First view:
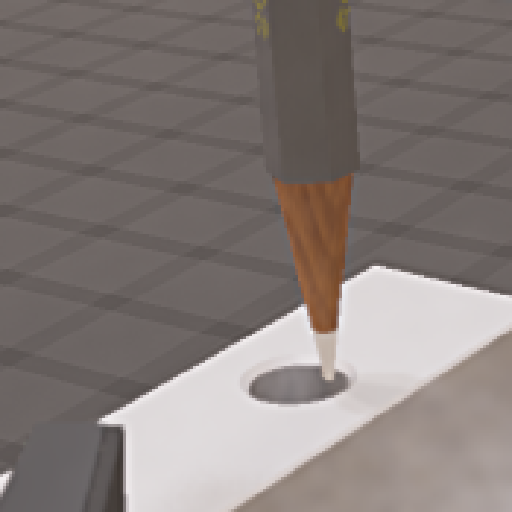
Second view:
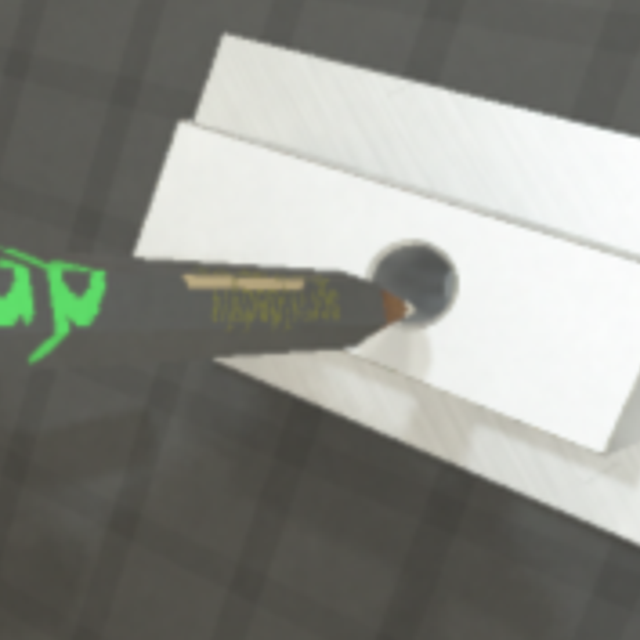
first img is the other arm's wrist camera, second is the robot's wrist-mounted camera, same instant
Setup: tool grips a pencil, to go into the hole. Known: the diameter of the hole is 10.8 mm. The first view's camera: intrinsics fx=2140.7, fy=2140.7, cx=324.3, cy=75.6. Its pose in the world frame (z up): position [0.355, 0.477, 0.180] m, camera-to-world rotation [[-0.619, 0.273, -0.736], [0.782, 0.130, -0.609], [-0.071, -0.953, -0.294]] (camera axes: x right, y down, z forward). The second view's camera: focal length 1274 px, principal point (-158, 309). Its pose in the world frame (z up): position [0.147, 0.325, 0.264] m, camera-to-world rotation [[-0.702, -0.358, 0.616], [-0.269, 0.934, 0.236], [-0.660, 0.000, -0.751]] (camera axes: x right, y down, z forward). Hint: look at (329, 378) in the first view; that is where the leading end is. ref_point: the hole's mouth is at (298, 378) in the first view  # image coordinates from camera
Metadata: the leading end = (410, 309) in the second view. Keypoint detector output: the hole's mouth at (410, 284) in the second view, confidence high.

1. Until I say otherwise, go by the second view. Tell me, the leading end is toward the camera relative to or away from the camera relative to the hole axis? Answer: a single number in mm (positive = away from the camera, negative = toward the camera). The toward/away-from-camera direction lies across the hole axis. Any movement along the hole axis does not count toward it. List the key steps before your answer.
The second view: leading end at (410, 309), hole at (410, 284)
The first view: leading end at (329, 378), hole at (298, 378)
Let g be the gap along the axis, d the offset away from the second view's camera, and s the offset downward in the second view
s ≈ 3.4 mm
In the second view it looks -0.3 mm out along the axis: 0.3 g + 0.95 d - 0.03 s = -0.3
In the first view it looks -0.3 mm out along the axis: 0.91 g - 0.39 d - 0.16 s = -0.3
Solving: g = 0.2 mm, d = -0.3 mm
Answer: -0.3

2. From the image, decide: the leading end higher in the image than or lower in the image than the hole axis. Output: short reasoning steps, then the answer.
Leading end at (410, 309), hole at (410, 284)
Gap along the axis ≈ 0.2 mm
Pushed straight in, it lands at (411, 309)
Its miss has a component of 24.9 px down in the image
Scale that way ≈ 7.41 px/mm
Offset = 24.9 / 7.41 = 3.4 mm
Answer: Lower

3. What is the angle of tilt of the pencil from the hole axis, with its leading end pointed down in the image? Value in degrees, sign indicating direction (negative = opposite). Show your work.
Leading end at (410, 309)
50 mm back along its center line: (256, 309)
If it were straight, that would be at (256, 309)
The difference has a component of 0.0 px down in the image
At about 9.49 px/mm, that's 0.0 / 9.49 = 0.0 mm
Its back end leans asin(0.0 / 50) = 0° that way
Answer: 0
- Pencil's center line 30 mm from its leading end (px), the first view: (307, 105)
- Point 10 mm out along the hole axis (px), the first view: (291, 290)
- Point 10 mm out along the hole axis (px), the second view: (384, 283)
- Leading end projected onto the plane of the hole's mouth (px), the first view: (329, 380)
